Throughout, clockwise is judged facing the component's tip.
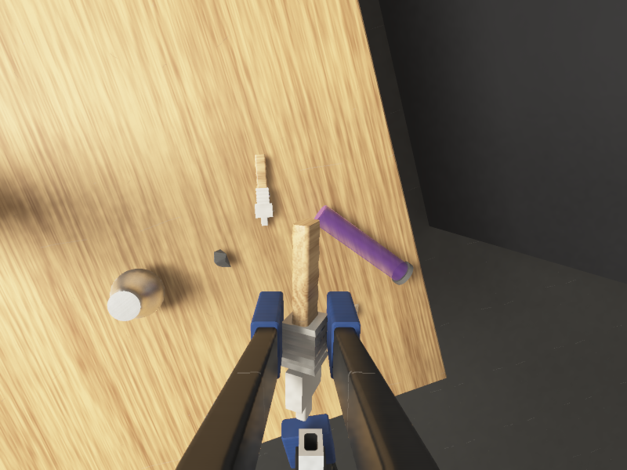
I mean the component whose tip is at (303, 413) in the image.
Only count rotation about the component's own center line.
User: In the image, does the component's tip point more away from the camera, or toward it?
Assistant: Away
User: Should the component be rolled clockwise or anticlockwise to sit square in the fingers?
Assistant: Clockwise
